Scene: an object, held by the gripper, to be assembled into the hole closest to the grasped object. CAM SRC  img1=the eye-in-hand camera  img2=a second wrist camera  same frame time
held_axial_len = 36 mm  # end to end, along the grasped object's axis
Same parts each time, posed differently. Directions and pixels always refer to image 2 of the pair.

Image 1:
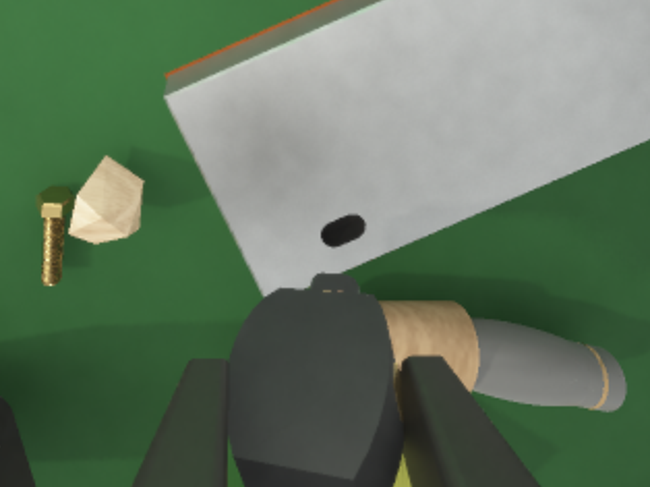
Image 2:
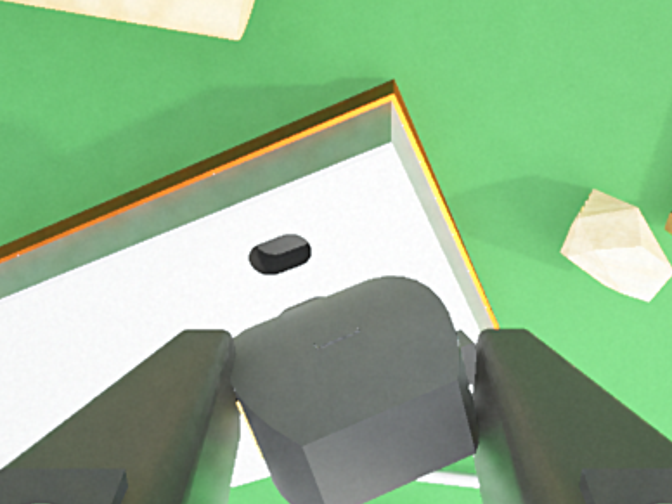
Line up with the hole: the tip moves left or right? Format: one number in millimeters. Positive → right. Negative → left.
-5

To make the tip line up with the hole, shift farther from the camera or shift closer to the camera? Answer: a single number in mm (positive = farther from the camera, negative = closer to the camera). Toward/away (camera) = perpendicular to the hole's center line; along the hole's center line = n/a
+2

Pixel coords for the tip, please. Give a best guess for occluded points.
[306, 316]

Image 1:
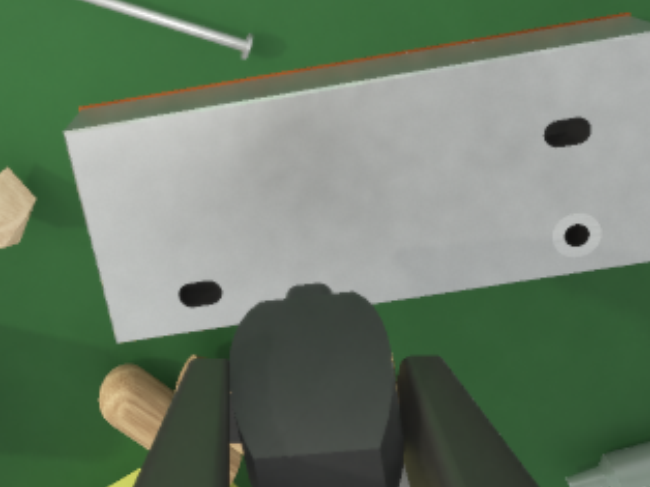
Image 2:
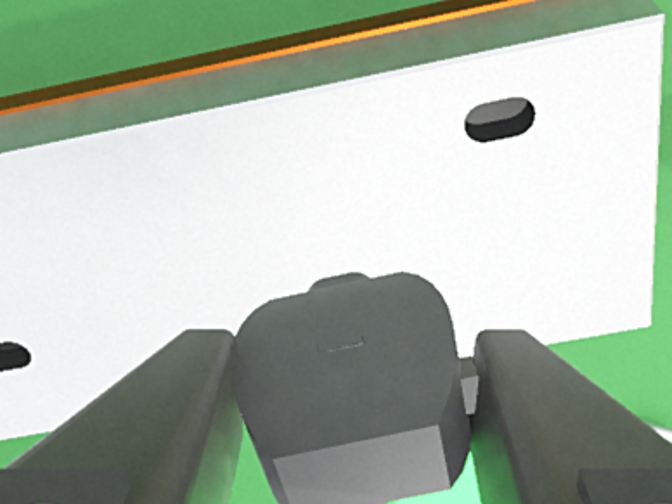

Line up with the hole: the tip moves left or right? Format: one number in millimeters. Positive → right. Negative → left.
+27

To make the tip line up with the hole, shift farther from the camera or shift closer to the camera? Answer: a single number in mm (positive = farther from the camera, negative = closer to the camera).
-10

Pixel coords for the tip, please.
[340, 289]

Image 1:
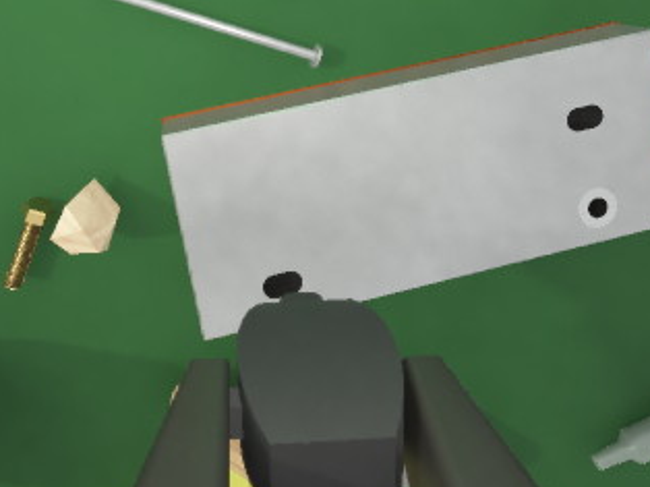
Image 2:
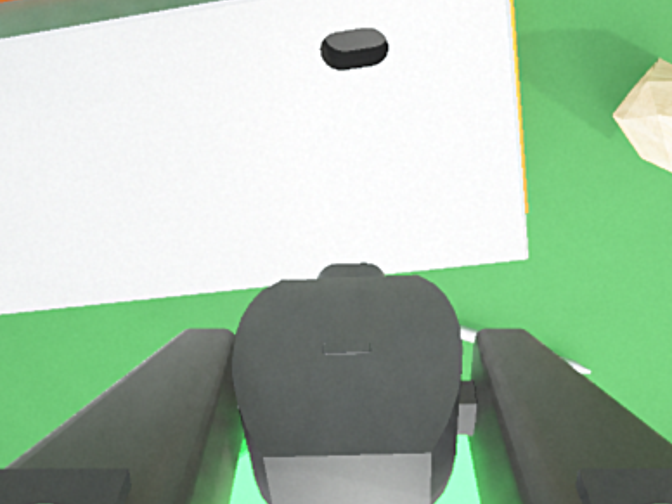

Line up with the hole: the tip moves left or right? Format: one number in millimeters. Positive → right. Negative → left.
-3

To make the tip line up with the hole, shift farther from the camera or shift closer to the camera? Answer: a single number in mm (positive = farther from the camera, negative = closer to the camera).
-16

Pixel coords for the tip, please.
[351, 276]

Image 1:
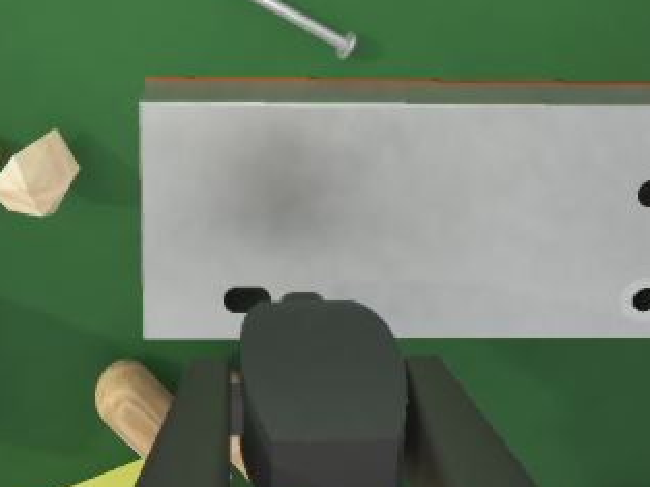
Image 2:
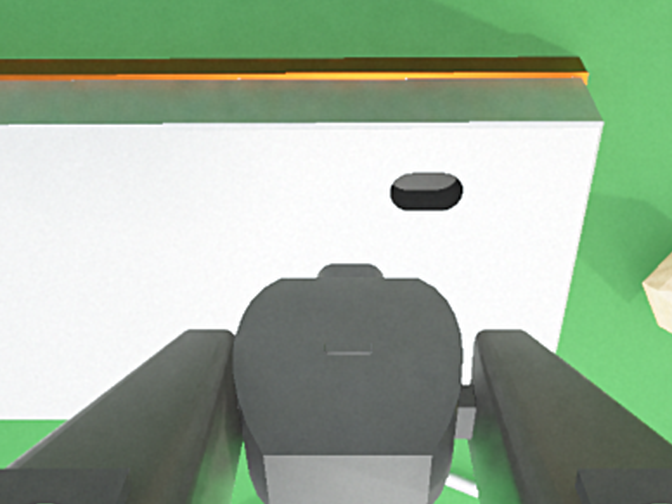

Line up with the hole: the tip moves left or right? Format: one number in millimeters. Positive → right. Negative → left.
+11

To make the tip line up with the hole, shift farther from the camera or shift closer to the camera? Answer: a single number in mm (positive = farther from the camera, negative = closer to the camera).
-6

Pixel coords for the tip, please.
[350, 276]

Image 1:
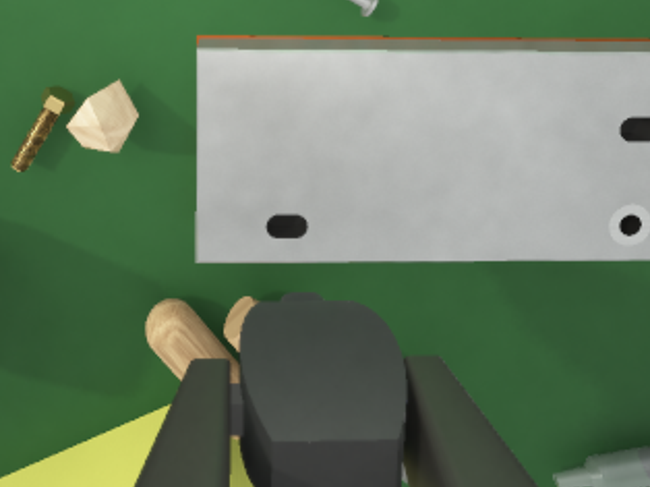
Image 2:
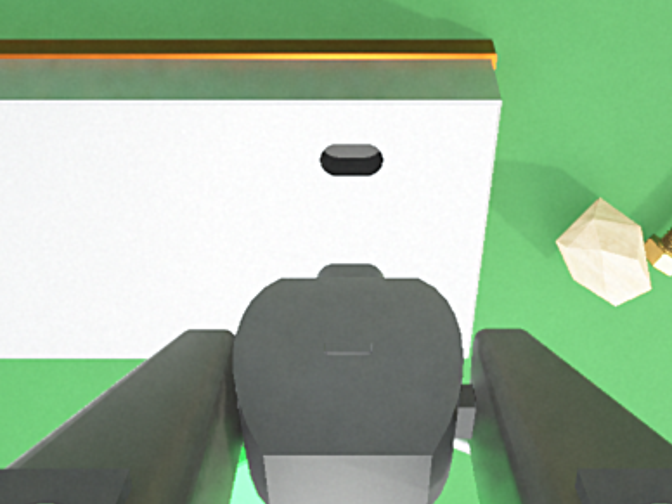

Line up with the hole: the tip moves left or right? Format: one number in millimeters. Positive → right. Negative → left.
0

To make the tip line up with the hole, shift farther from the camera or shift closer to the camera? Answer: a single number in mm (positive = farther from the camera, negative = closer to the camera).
0

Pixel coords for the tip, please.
[350, 276]
